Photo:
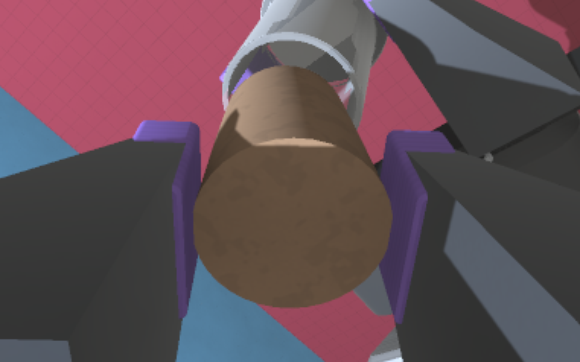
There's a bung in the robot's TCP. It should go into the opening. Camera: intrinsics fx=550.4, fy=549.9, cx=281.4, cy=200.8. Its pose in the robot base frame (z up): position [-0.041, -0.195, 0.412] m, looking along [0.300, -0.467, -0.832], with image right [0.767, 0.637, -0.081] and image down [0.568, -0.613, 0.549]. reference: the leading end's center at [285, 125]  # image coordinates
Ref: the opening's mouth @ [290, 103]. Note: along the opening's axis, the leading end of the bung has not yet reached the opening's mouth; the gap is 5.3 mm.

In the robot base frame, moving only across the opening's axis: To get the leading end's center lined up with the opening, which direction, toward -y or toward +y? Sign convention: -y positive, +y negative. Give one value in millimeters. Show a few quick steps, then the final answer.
Move to the right ≈ -0.6 mm, along [0.94, 0.33, 0.09]
Move away from the viewer ≈ -1.8 mm, along [0.34, -0.94, -0.09]
y: -0.6 × 0.33 + -1.8 × -0.94 = 1.5 mm
So: -1.5
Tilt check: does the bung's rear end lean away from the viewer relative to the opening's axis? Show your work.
Leading end at [285, 125]
30 mm back along its center line: [290, 203]
If it were straight, that would be at [245, 221]
The difference has a component of 29.2 px toward the viewer
At about 5.34 px/mm, that's 29.2 / 5.34 = 5.5 mm
Its rear end leans asin(5.5 / 30) = 11° that way, so its leading end points away from the viewer
So: No
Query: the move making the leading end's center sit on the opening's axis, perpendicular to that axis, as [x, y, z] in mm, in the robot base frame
[-1.1, 1.5, 0.1]
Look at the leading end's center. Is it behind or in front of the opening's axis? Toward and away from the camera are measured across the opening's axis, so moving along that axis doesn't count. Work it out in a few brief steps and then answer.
Leading end at [285, 125], opening at [290, 103]
Gap along the axis ≈ 5.3 mm
Pushed straight in, it lands at [290, 112]
Its miss has a component of 8.1 px away from the viewer
Scale that way ≈ 4.53 px/mm
Offset = 8.1 / 4.53 = 1.8 mm
So: Behind
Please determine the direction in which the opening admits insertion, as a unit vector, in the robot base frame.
[0.06, 0.11, -0.99]
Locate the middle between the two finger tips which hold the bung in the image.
[290, 185]
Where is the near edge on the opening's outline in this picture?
[314, 45]
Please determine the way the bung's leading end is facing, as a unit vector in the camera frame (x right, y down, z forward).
[-0.02, -0.49, 0.87]
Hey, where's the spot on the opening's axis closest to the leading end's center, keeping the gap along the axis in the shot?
[285, 116]
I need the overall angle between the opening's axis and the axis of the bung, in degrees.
14
